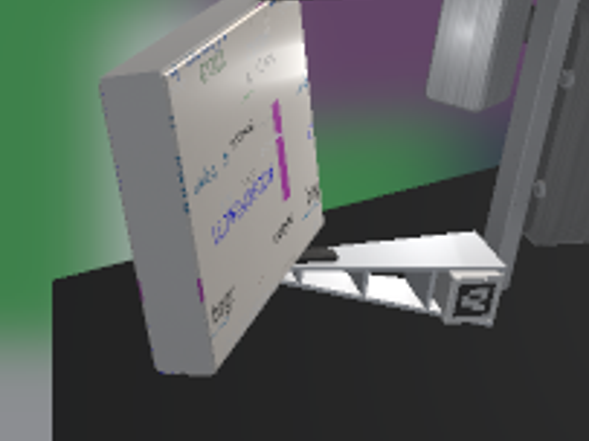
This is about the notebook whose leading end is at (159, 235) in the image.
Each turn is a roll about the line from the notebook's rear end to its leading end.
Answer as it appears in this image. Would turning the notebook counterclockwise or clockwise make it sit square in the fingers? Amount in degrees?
clockwise, 13.0°
